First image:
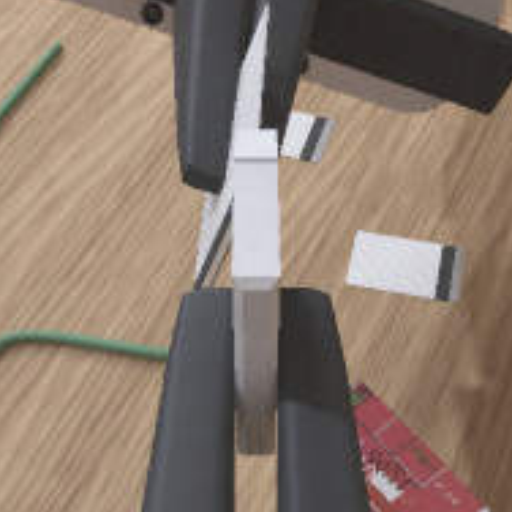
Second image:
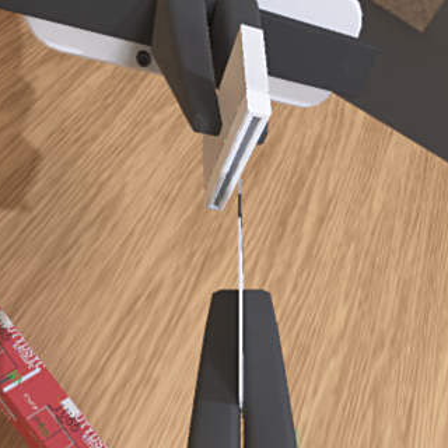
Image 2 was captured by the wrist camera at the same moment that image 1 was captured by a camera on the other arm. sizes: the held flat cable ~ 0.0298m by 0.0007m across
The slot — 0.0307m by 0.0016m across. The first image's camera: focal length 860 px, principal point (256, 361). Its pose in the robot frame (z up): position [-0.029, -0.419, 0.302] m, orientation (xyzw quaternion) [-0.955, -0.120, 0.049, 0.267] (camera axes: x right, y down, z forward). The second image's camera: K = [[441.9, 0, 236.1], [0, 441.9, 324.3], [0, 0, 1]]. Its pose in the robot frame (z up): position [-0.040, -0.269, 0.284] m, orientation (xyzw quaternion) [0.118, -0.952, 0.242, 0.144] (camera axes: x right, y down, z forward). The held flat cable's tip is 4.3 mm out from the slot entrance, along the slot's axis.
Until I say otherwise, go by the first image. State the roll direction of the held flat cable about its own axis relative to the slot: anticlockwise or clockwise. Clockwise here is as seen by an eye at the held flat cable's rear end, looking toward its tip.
anticlockwise
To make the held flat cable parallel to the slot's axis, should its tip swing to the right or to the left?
right
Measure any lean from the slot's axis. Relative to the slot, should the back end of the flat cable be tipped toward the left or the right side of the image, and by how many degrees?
Toward the left side, 3 degrees
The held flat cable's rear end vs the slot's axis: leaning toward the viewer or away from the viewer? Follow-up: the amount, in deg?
1 degree away
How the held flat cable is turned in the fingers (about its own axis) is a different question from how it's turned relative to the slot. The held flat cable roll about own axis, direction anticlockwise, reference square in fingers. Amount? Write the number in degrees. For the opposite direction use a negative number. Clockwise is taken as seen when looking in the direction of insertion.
+1
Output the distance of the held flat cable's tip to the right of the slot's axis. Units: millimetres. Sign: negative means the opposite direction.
-5.2
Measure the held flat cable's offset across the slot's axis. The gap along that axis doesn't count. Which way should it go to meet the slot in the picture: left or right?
Right
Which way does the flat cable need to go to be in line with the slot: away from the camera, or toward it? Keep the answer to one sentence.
It needs to go toward the camera.
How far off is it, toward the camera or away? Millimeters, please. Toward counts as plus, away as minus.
-11.9 mm
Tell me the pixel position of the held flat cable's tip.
(217, 271)
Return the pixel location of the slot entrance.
(256, 234)
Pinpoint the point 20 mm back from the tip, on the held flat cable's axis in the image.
(227, 181)
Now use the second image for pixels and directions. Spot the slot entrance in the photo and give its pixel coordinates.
(233, 168)
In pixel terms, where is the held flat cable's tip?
(240, 216)
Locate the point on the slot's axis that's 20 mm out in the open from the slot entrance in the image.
(238, 245)
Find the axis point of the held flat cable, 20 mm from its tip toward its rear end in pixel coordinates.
(241, 289)
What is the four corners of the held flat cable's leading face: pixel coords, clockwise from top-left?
(238, 180), (241, 180), (242, 245), (240, 245)
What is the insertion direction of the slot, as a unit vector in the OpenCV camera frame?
[-0.06, -0.94, 0.34]
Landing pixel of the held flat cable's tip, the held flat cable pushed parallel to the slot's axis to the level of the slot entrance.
(239, 202)
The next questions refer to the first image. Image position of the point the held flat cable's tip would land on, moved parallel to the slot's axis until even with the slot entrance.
(216, 294)
